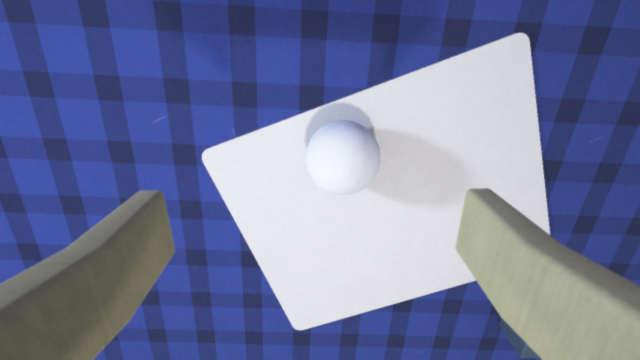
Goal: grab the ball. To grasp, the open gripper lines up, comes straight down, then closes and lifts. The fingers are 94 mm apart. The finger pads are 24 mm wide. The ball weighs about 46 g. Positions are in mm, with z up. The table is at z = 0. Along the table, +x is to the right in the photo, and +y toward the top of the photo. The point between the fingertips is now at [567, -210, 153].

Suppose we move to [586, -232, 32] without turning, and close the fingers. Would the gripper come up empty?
No
